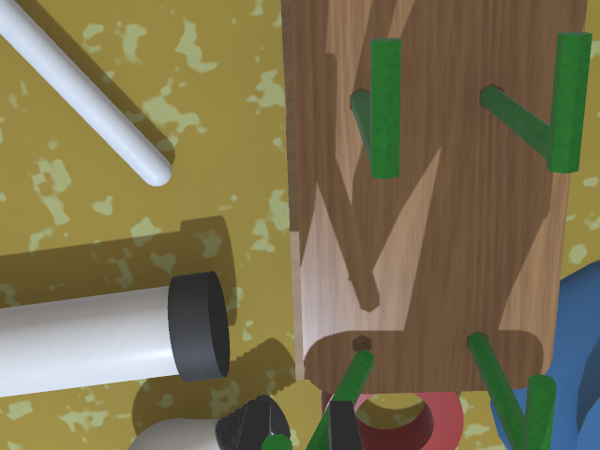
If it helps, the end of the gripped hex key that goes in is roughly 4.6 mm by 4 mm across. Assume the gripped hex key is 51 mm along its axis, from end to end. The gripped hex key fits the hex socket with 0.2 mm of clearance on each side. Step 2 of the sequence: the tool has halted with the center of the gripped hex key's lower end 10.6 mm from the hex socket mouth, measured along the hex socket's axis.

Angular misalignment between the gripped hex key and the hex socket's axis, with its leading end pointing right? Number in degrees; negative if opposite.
+21.0

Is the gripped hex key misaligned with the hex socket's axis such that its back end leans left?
yes

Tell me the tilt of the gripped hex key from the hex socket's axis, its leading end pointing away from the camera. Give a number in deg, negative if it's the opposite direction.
-1.0

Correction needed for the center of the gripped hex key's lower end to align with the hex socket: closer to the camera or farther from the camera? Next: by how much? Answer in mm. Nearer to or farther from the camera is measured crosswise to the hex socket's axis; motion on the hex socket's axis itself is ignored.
2.9 mm farther

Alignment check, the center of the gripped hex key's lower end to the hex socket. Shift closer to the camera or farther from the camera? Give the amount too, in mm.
2.9 mm farther
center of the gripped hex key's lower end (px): (365, 357)
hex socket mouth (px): (362, 345)
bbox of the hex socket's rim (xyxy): [352, 336, 371, 354]
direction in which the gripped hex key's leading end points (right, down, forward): [0.35, -0.40, 0.85]
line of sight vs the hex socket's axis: 29.9°
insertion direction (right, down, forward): [0.00, -0.35, 0.94]
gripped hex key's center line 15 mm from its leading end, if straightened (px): (372, 398)
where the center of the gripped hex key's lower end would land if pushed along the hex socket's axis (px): (361, 333)
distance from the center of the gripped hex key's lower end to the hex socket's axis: 3.0 mm
